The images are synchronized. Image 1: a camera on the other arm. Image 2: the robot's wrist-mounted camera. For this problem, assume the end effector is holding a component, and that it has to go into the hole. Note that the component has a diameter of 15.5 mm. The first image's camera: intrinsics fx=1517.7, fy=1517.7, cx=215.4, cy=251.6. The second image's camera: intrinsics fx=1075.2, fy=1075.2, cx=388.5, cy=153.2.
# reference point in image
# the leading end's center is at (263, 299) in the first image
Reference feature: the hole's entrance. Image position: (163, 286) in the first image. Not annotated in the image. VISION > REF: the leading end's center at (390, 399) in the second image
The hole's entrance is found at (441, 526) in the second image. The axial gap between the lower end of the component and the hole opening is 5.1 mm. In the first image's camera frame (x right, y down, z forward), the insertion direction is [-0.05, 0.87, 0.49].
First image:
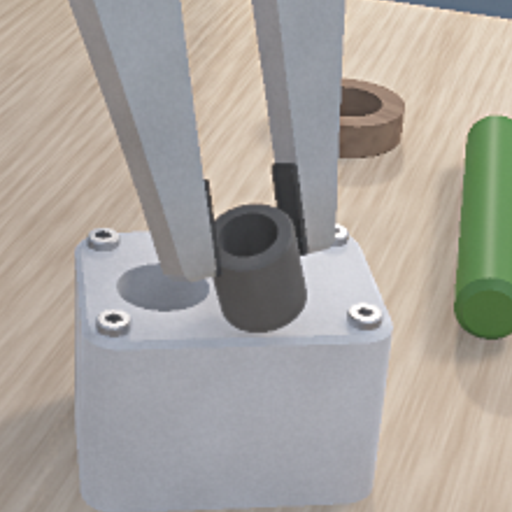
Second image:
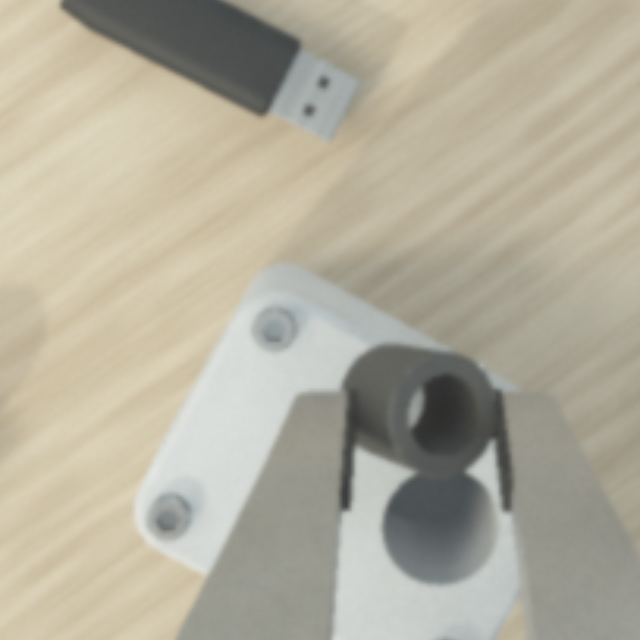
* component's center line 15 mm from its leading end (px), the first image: (249, 240)
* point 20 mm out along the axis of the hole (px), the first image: (166, 189)
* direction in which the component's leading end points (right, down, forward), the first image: [0.18, 0.68, 0.71]
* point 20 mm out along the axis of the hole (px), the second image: (460, 583)
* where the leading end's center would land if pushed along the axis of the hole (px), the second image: (387, 391)
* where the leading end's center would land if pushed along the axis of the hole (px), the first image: (261, 323)

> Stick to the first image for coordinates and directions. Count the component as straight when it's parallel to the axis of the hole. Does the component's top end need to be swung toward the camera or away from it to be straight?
The top end needs to be swung away from the camera.

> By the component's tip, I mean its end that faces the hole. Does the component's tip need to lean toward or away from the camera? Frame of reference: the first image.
It needs to lean toward the camera.

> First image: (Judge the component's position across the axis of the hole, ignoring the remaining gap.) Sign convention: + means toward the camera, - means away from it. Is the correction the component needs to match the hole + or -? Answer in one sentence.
The correction is -.

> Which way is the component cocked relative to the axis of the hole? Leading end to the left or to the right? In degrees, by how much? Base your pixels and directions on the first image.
right, 13°

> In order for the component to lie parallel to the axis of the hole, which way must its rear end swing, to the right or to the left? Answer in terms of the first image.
right
